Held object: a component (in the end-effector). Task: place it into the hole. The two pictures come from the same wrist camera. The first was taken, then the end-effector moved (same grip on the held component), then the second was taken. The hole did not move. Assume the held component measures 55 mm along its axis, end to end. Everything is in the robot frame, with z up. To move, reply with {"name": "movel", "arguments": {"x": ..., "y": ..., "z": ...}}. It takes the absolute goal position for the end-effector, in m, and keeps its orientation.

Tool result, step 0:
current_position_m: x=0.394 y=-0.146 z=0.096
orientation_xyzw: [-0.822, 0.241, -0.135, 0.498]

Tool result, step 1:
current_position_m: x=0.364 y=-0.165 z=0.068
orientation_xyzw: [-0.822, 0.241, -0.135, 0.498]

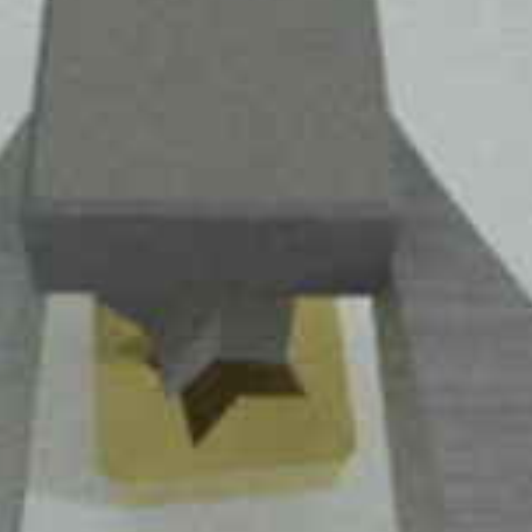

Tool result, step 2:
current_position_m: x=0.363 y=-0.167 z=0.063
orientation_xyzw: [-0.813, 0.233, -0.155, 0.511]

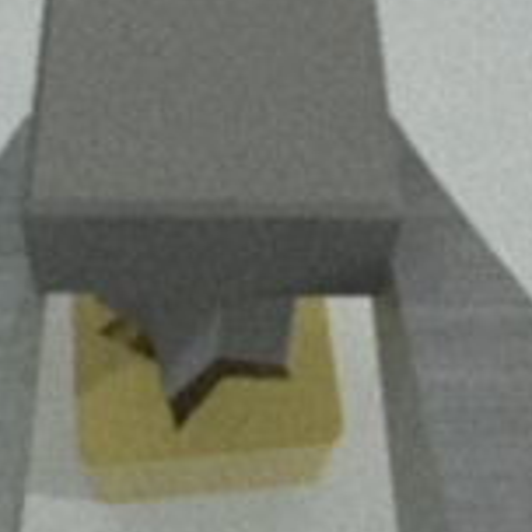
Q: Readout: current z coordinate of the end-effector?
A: 0.063 m

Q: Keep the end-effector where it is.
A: {"name": "movel", "arguments": {"x": 0.363, "y": -0.167, "z": 0.063}}
